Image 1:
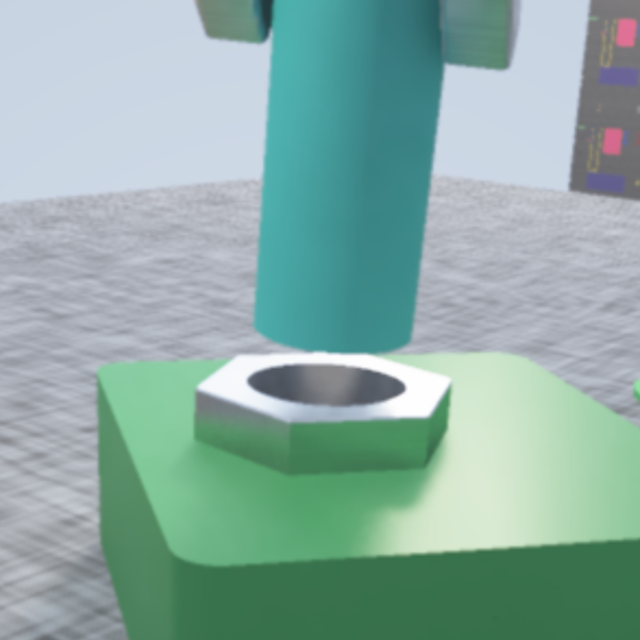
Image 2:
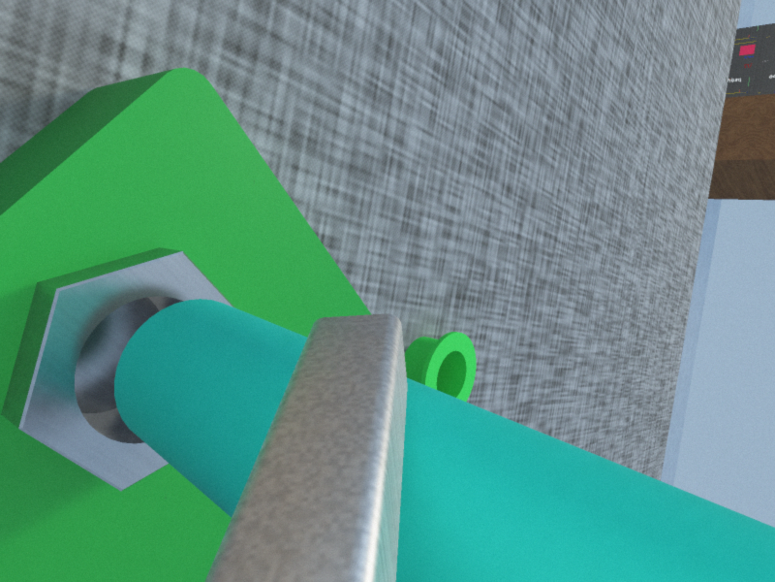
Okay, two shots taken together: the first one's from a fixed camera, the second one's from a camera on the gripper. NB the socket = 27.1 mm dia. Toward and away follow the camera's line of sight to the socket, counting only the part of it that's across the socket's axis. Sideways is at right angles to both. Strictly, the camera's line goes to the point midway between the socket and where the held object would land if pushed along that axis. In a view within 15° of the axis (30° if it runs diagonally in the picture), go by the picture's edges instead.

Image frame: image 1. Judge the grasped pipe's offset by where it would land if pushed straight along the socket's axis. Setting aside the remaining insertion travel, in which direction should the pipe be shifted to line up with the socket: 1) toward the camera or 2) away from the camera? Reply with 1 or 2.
1
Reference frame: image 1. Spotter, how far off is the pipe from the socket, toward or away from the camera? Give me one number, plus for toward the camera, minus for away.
-2.8 mm
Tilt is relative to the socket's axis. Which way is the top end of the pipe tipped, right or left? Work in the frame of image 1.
It's tipped right.
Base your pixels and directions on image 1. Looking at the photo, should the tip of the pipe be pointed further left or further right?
It should be pointed further right.
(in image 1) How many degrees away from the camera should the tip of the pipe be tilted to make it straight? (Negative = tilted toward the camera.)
-4.3°
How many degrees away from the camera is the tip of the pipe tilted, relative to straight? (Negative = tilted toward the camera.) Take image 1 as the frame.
4.3°
